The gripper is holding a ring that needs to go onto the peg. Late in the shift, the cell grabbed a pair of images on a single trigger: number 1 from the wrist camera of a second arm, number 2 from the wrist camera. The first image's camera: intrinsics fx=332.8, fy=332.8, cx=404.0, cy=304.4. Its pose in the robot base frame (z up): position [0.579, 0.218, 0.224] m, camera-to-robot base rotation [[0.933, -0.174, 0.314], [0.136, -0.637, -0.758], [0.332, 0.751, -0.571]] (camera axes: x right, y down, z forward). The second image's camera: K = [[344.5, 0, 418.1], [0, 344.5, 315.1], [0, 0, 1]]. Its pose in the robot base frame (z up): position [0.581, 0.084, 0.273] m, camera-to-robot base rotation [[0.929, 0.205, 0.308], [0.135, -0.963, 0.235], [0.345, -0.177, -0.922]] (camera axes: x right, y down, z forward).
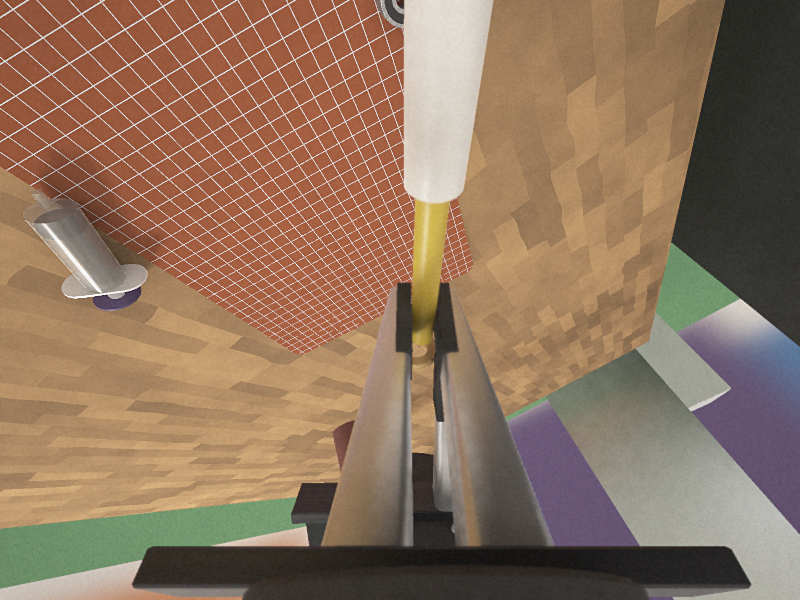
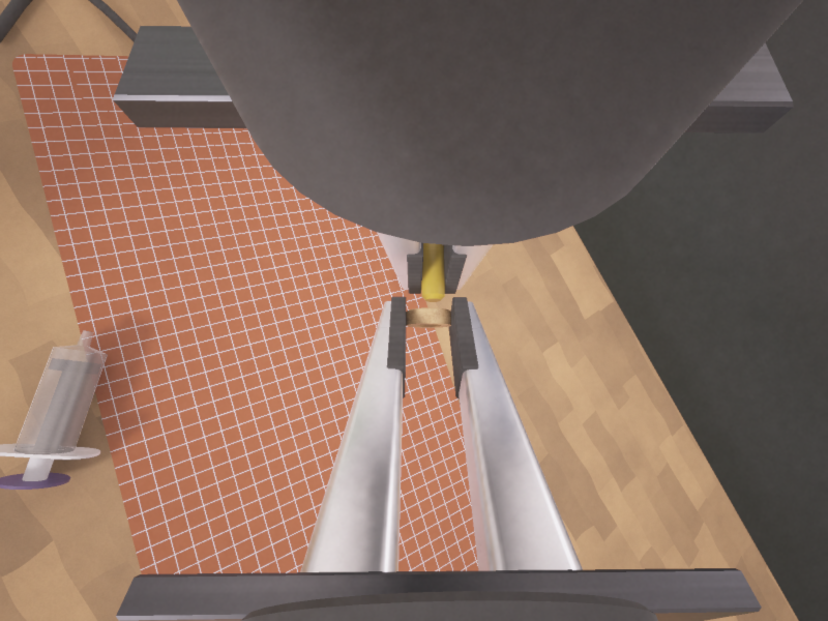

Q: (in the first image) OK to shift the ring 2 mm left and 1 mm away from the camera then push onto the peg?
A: No. That move goes the wrong way. Tilt the ring's tail end 5° towards the camera, pivoting on its leading end. Shift the ring 2 mm right and 1 mm away from the camera. Then guide it straight on.
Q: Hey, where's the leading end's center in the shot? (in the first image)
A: (416,346)
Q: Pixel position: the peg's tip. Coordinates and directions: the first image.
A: (421,338)
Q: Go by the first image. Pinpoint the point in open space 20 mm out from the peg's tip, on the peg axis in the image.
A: (419,364)
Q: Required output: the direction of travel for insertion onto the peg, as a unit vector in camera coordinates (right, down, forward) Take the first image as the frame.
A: [0.00, -0.63, -0.78]
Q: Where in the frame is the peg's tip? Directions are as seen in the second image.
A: (433,300)
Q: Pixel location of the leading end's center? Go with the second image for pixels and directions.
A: (428,311)
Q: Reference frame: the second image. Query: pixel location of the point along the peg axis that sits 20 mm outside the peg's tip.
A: (433,357)
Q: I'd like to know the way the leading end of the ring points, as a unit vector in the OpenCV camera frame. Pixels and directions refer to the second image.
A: [0.00, -0.99, 0.13]
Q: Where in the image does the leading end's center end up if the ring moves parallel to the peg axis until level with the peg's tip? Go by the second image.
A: (428,299)
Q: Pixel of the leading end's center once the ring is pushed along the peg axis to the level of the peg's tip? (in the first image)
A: (416,340)
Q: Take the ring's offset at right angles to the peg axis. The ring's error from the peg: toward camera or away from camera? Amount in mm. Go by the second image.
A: Toward camera, 1 mm.
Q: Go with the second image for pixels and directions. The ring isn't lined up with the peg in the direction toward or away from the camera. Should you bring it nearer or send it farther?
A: Farther
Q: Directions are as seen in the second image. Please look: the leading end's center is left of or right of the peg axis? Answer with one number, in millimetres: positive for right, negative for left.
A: -2
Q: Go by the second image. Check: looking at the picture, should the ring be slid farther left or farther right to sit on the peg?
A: Farther right
